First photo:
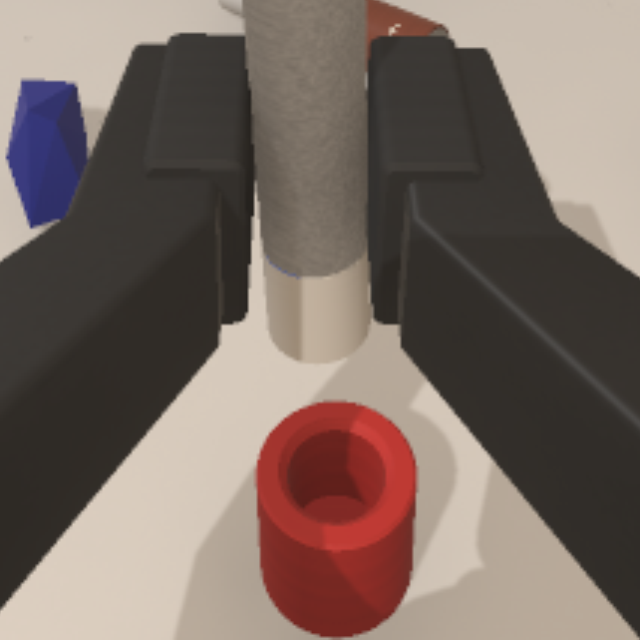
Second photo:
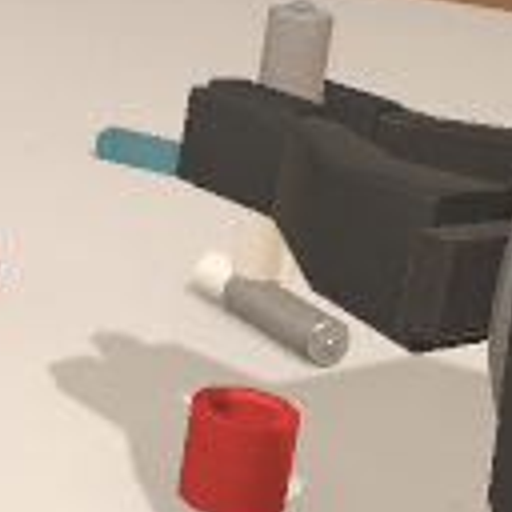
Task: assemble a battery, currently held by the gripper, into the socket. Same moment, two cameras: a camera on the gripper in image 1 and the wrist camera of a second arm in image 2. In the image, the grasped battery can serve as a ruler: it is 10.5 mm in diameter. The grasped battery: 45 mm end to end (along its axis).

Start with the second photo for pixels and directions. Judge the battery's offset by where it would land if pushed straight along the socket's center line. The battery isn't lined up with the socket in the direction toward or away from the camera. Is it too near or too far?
Too near
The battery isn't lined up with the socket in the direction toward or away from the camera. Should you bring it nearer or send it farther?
Farther
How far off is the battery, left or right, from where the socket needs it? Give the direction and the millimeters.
1.1 mm left
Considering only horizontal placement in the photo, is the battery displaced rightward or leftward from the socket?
It's displaced leftward.
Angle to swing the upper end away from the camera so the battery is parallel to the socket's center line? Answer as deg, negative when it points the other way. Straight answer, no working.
1
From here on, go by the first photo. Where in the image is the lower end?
(319, 323)
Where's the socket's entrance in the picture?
(336, 468)
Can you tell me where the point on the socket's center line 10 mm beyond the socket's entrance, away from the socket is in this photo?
(336, 408)
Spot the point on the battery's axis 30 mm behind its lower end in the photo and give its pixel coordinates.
(308, 86)
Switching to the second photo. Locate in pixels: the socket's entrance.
(246, 405)
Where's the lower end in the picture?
(261, 273)
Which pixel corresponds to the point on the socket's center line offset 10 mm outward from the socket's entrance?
(255, 348)
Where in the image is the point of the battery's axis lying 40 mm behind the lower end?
(298, 34)
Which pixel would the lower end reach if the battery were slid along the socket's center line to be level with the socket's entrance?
(239, 407)
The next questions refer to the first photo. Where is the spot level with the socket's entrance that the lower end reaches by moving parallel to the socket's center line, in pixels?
(320, 470)
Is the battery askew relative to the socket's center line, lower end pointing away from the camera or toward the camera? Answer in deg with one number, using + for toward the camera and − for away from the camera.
0
